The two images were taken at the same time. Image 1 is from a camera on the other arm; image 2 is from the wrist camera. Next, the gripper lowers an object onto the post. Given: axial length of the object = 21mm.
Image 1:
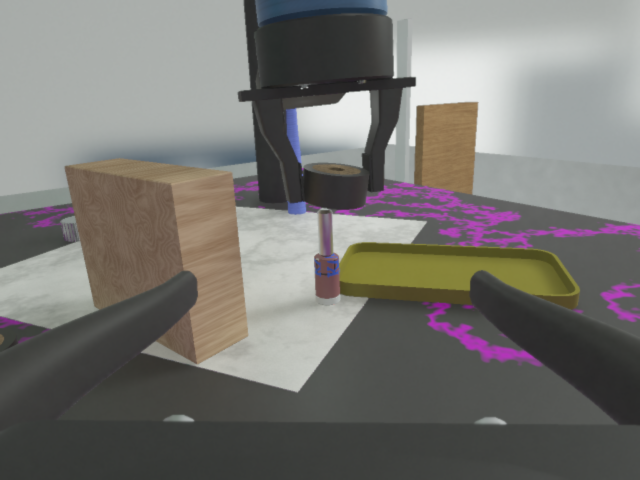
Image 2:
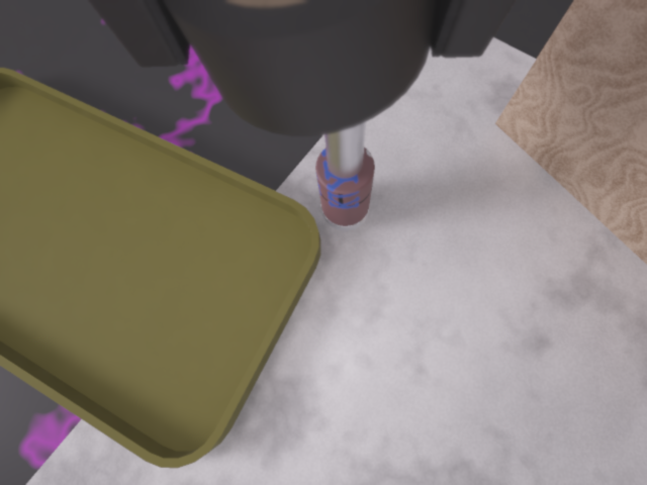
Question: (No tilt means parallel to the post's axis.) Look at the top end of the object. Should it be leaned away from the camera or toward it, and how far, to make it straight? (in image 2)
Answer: Toward the camera, 3 degrees
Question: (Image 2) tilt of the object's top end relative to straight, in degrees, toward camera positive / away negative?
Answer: -3°
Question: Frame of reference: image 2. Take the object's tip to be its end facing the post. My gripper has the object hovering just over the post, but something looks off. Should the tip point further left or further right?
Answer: Further left.
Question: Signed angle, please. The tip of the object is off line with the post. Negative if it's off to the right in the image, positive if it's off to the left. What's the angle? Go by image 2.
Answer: -6°
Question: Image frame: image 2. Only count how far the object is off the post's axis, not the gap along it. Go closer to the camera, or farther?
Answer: Closer.
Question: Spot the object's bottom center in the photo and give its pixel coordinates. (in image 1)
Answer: (333,201)
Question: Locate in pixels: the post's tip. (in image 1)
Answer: (324,209)
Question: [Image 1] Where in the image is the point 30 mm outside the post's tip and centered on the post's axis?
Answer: (323,162)
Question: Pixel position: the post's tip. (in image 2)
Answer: (344,88)
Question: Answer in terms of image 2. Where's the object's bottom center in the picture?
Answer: (318,46)
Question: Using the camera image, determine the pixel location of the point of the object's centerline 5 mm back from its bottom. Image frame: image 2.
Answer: (313,23)
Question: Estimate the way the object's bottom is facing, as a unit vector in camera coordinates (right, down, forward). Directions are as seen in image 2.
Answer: [0.17, 0.34, 0.93]
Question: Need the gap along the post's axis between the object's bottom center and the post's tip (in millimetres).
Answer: 6.0
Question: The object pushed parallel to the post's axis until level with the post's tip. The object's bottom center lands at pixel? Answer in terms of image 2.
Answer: (320,69)
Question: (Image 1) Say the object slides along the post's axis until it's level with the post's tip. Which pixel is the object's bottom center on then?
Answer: (333,210)
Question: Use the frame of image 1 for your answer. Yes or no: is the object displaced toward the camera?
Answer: Yes
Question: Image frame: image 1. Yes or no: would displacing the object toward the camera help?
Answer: No
